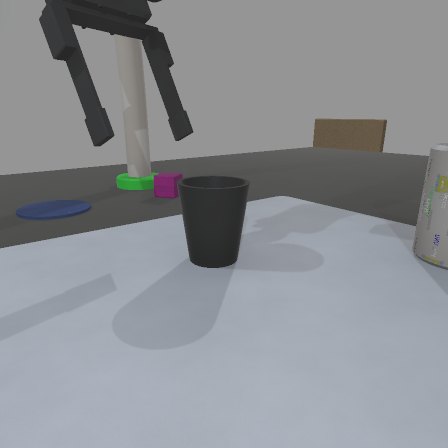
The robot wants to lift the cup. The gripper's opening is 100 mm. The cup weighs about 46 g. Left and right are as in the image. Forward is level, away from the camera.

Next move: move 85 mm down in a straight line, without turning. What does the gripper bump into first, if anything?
Nothing
